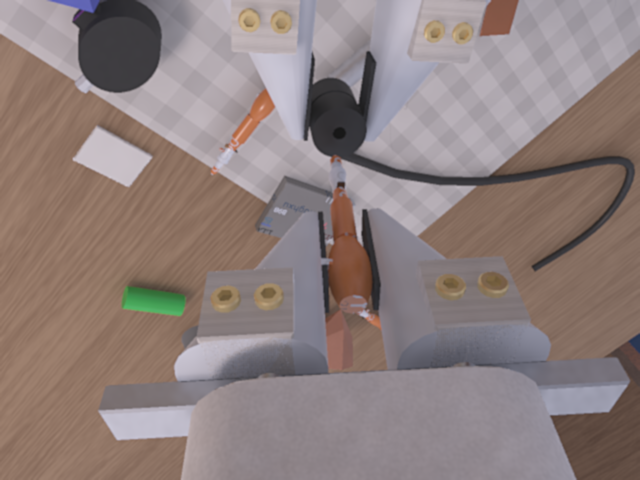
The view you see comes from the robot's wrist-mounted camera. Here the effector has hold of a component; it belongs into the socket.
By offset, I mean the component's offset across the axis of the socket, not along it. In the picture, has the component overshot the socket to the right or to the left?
It has overshot to the left.
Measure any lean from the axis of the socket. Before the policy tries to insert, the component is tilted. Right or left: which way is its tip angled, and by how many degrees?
Right, 5 degrees
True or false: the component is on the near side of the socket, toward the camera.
False
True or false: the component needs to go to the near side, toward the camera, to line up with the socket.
True
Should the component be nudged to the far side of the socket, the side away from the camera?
No
